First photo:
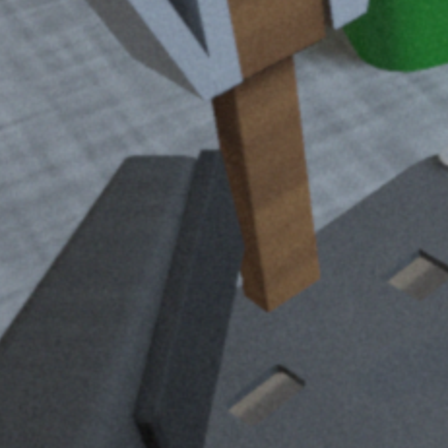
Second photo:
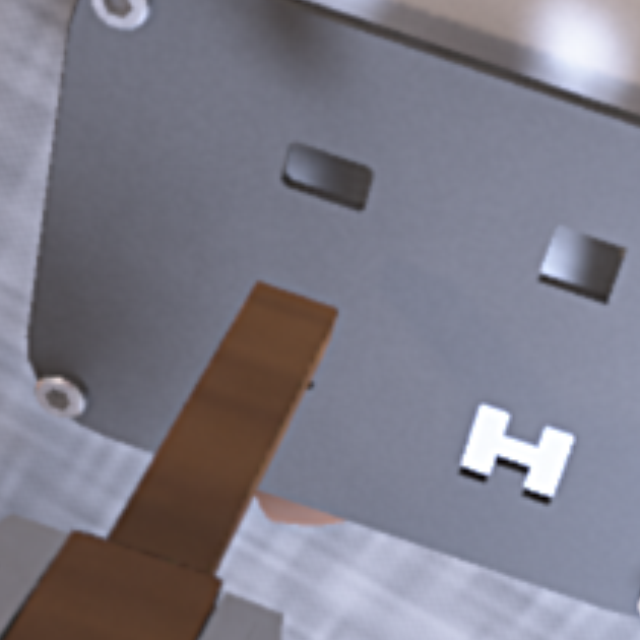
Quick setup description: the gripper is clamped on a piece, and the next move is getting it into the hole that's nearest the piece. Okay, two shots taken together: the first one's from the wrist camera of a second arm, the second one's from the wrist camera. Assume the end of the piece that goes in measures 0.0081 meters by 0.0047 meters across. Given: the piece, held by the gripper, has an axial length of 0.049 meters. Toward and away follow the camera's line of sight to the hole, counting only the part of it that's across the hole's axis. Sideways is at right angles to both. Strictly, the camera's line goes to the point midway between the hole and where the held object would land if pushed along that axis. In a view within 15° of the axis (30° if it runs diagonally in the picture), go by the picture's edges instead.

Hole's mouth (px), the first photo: [265, 394]
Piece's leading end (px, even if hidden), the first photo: [282, 289]
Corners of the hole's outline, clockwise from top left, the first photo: [221, 405], [278, 362], [308, 383], [252, 428]
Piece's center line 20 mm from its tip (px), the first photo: [263, 153]
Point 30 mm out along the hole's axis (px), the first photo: [224, 211]
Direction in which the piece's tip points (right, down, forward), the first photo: [-0.01, 0.80, 0.59]
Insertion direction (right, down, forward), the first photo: [0.03, 0.80, 0.61]
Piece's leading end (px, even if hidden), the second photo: [294, 309]
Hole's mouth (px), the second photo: [327, 176]
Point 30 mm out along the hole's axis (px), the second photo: [204, 362]
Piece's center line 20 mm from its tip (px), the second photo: [212, 462]
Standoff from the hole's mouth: 17.0 mm
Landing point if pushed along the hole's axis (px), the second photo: [355, 210]
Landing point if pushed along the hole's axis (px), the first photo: [302, 387]

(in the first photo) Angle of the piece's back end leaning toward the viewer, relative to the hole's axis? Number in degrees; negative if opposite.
0

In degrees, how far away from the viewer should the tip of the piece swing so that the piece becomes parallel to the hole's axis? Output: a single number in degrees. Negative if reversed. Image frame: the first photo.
0

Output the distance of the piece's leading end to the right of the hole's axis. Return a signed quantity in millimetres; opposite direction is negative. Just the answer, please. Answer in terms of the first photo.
4.6

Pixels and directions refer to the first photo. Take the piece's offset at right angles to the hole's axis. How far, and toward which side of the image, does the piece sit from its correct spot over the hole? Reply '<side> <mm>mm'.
right 4.6mm

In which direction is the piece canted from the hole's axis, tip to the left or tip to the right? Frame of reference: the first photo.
Left

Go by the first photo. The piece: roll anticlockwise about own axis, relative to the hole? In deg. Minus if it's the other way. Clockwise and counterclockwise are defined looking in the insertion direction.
-2
